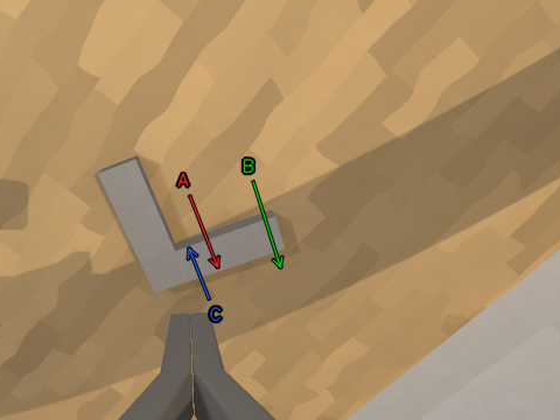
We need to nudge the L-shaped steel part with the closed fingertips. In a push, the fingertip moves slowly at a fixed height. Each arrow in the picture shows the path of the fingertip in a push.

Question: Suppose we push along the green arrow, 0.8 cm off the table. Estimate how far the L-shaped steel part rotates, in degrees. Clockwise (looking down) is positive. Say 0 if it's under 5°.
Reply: 33
